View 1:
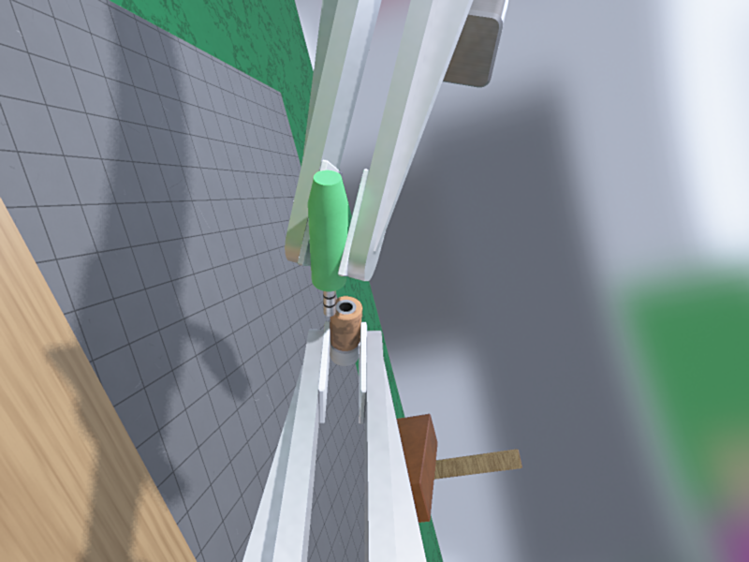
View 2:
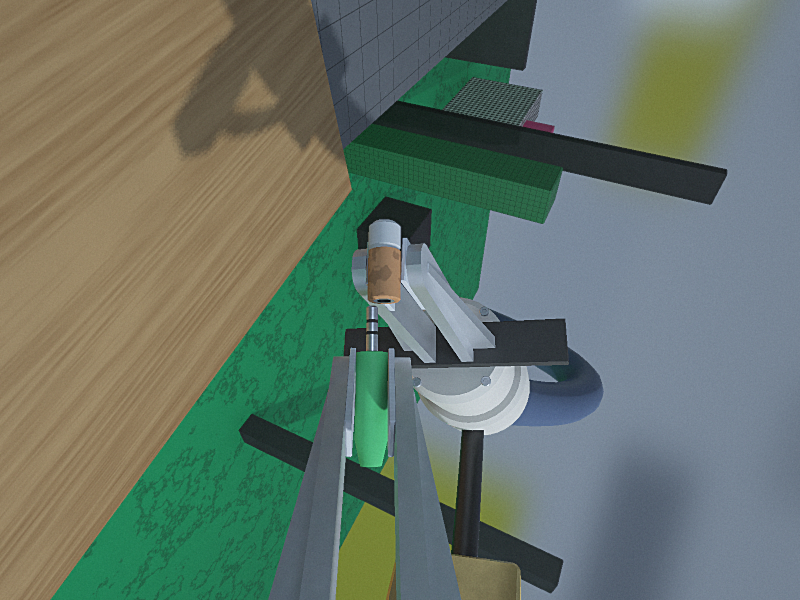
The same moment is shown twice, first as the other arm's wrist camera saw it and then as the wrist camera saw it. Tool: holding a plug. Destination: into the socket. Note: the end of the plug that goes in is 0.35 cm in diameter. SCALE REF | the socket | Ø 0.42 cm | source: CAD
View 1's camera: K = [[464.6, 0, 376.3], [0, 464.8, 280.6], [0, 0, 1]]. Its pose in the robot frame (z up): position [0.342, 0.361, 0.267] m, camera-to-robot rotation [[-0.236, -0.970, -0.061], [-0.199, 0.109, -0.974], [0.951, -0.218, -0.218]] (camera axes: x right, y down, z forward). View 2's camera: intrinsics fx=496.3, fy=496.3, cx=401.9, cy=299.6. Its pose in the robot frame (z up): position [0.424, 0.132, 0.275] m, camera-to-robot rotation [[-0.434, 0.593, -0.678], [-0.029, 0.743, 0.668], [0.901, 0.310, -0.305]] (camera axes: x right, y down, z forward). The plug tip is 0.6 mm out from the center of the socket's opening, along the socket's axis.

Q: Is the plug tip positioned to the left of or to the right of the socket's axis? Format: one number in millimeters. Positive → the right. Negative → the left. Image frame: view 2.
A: -3
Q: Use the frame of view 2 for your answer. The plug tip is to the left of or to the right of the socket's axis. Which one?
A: Left
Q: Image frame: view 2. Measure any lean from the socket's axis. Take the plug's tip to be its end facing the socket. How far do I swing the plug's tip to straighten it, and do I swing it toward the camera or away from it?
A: 2°, away from the camera
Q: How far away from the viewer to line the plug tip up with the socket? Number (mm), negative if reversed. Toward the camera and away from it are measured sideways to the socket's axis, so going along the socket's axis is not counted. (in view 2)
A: -5
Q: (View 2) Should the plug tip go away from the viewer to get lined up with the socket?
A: No
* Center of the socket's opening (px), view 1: (346, 307)
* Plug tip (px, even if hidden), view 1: (329, 313)
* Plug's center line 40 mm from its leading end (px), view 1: (327, 199)
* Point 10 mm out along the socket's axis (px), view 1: (346, 282)
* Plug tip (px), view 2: (372, 306)
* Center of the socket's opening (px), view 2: (383, 300)
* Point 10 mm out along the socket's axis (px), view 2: (383, 334)
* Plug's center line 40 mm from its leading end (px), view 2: (371, 444)
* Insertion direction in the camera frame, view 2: [0.00, -0.97, 0.23]
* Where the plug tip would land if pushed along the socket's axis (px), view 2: (372, 304)
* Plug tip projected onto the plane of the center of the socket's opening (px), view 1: (329, 314)
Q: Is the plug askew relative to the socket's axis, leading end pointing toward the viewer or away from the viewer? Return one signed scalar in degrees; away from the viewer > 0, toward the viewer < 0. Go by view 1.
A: +2
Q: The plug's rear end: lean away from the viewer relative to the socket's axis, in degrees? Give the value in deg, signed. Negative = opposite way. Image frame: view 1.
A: -2
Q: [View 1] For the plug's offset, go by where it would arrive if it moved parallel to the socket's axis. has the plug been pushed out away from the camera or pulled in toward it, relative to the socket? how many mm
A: pulled in toward the camera, 3 mm
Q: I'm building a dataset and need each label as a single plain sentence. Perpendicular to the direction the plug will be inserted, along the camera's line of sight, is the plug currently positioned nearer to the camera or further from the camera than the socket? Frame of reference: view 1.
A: It is positioned nearer to the camera.
